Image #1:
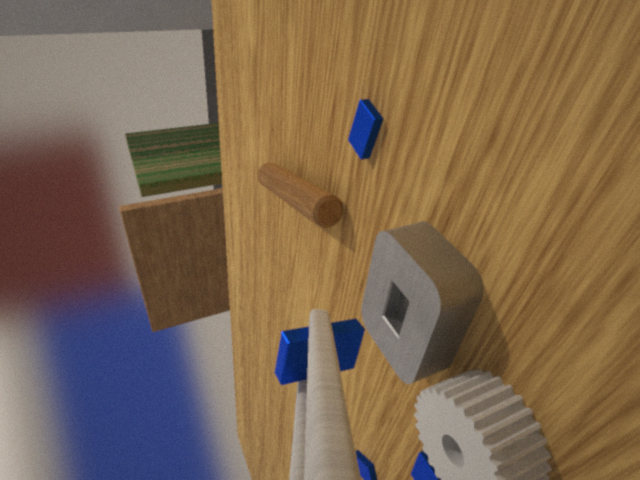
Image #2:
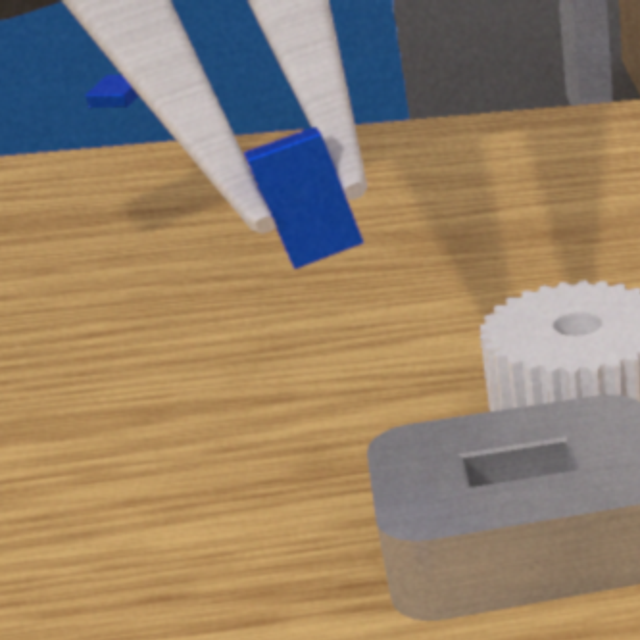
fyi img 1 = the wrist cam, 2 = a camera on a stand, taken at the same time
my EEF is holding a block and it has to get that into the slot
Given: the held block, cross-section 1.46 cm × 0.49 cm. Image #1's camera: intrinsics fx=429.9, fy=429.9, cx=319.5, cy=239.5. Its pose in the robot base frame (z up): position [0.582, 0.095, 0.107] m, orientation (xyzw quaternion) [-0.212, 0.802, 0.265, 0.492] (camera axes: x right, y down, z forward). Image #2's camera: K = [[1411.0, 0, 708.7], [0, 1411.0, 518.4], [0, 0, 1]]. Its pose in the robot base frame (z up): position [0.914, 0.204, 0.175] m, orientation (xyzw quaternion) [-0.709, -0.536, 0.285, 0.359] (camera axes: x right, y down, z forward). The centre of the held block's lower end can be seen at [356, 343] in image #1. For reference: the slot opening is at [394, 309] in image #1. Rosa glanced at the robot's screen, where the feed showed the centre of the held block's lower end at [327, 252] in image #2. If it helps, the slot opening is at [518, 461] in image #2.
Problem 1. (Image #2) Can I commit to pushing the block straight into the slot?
Not yet. Swing the block's rear end 11° to the right, pivoting on its leading end. Twist it 9° clockwise, as seen from its rear end. Move the block 31.0 mm to the right and 26.5 mm nearer to the camera. Then push it straight in.
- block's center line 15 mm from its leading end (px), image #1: [310, 352]
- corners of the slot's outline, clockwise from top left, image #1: [391, 281], [408, 301], [397, 336], [382, 316]
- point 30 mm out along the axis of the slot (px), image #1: [329, 331]
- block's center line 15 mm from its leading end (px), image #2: [299, 184]
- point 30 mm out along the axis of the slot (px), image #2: [503, 329]
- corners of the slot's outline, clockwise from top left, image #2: [462, 455], [565, 438], [575, 468], [469, 485]
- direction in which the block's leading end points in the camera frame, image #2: [0.19, 0.76, 0.63]
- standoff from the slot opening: 38.1 mm
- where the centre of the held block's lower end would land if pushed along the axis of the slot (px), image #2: [358, 417]
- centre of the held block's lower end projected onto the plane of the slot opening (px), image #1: [458, 307]
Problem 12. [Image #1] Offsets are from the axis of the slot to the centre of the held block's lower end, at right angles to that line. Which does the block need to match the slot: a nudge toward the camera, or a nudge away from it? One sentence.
It needs a nudge away from the camera.
